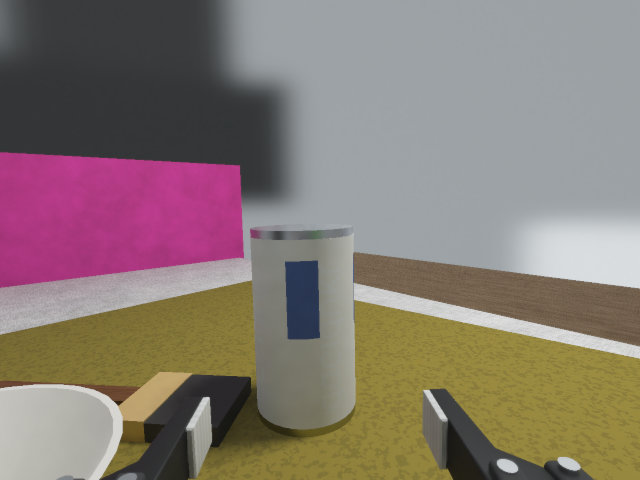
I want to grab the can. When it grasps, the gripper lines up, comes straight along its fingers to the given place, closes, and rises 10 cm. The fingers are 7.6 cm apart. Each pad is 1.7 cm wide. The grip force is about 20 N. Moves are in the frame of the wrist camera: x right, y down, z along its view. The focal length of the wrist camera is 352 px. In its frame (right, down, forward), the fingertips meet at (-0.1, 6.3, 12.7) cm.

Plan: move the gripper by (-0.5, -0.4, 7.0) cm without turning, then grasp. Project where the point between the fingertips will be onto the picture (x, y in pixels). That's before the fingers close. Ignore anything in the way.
(309, 345)

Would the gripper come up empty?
Yes

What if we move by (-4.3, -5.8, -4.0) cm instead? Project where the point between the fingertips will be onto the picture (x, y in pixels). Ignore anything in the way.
(140, 261)

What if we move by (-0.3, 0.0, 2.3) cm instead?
(310, 388)

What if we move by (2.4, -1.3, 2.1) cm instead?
(373, 358)

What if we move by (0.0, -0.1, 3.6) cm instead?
(318, 375)

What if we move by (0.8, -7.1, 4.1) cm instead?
(335, 222)

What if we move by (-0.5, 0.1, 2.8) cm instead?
(306, 386)

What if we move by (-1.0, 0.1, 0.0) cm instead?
(290, 418)

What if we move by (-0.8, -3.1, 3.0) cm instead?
(300, 311)
